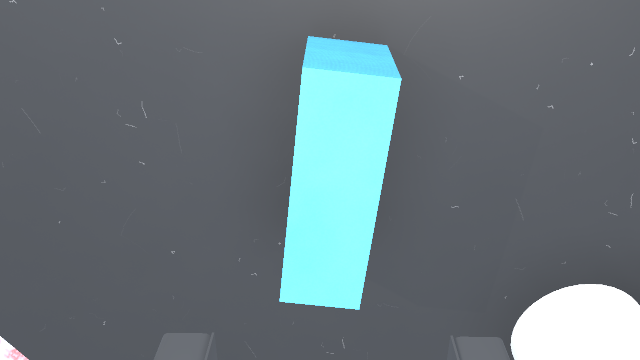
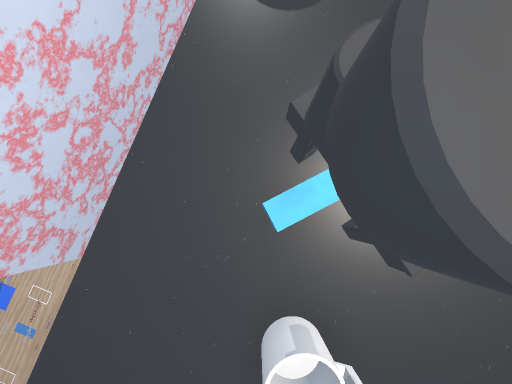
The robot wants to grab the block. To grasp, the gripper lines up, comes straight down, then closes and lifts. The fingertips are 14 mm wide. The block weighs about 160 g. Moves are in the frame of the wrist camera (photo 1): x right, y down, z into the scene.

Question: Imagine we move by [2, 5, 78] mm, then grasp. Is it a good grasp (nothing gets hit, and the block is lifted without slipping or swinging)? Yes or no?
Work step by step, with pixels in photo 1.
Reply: Open fingertips: [260, 303] and [407, 305]
Their height above the table: 60 mm
Way in: clear.
Between the pads: nothing. They close 8 mm short of it.
Answer: No

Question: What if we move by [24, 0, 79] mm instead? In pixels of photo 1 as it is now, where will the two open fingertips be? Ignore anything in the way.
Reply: [313, 290] and [460, 291]

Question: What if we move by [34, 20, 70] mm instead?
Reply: [338, 348] and [492, 350]

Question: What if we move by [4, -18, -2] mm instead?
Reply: [231, 283] and [465, 285]
